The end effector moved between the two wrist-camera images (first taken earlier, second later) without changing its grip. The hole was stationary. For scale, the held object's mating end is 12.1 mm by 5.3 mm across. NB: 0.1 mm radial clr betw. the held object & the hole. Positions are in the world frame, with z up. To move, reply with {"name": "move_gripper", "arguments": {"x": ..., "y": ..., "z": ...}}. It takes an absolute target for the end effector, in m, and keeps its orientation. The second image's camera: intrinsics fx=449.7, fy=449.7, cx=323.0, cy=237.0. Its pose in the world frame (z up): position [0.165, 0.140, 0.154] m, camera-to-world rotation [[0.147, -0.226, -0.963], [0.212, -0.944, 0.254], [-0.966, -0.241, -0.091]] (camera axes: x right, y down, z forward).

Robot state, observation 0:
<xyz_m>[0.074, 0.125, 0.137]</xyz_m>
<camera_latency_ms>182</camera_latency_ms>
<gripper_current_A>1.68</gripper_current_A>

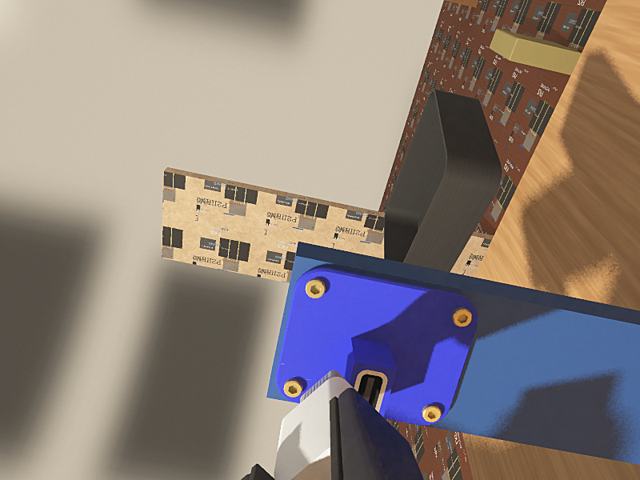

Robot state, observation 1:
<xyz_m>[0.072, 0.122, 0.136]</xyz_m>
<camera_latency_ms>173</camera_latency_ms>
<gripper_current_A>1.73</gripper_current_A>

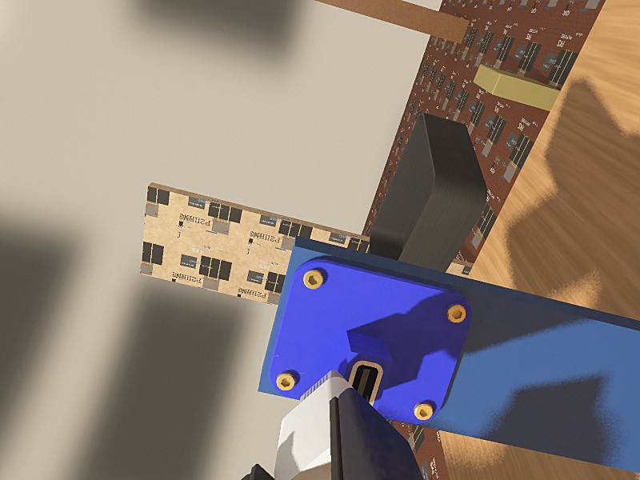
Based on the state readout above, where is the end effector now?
[0.072, 0.122, 0.136]

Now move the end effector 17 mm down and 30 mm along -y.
{"name": "move_gripper", "arguments": {"x": 0.072, "y": 0.092, "z": 0.119}}

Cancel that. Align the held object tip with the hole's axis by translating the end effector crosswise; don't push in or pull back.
{"name": "move_gripper", "arguments": {"x": 0.073, "y": 0.124, "z": 0.127}}
